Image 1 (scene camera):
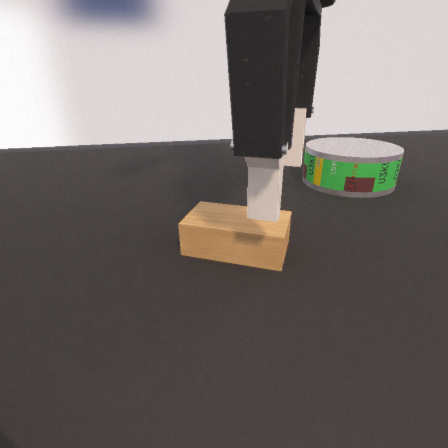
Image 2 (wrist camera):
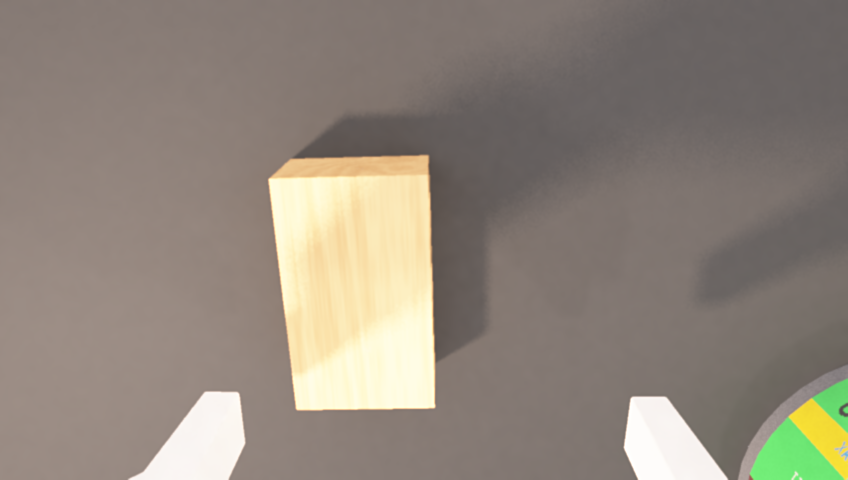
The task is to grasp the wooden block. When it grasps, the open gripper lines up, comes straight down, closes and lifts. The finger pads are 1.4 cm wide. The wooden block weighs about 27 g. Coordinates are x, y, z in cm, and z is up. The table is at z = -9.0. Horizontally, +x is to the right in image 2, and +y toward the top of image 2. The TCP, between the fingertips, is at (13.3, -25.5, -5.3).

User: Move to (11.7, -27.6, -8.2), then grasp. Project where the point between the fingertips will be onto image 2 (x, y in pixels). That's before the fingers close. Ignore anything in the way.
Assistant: (377, 419)

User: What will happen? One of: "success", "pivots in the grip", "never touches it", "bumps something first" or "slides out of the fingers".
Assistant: never touches it

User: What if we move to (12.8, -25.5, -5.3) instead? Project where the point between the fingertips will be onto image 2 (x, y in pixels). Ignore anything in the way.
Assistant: (413, 421)
